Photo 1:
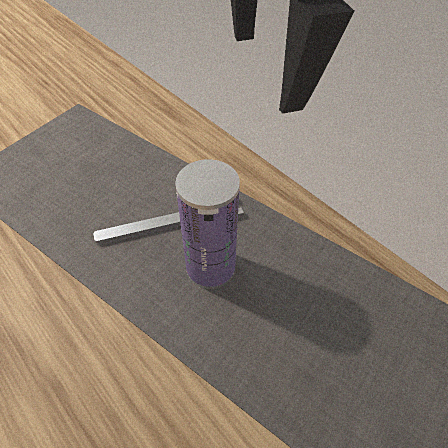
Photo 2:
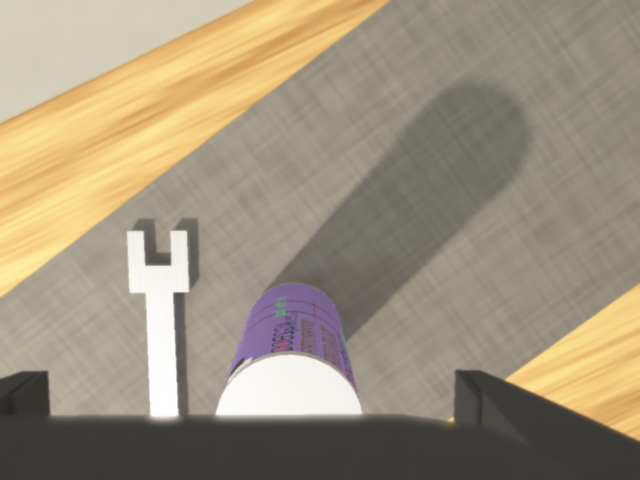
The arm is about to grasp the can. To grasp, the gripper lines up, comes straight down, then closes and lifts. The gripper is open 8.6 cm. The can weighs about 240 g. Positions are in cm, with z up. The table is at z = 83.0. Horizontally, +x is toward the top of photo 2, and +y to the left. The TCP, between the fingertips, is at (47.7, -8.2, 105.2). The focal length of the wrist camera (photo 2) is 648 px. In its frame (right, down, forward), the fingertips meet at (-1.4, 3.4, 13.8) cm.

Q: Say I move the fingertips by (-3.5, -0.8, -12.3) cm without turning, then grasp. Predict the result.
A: It's held firmly, and lifts cleanly.
